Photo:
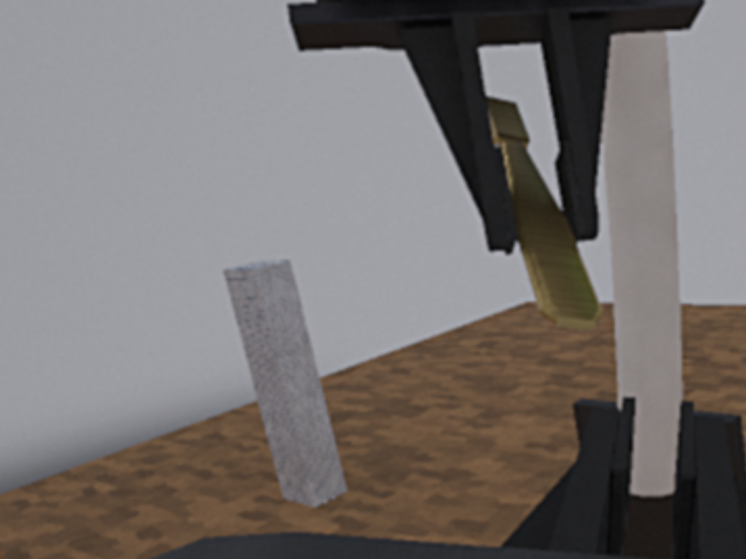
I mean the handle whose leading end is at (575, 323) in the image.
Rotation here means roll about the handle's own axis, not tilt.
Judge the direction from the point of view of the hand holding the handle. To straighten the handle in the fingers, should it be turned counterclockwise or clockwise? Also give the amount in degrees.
18.2 degrees clockwise
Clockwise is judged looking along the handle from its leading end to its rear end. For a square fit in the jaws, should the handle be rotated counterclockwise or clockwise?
Counterclockwise
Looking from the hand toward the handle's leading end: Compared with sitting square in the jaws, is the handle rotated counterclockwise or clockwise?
Counterclockwise
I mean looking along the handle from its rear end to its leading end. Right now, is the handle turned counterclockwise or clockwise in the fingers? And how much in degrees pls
18.2 degrees counterclockwise
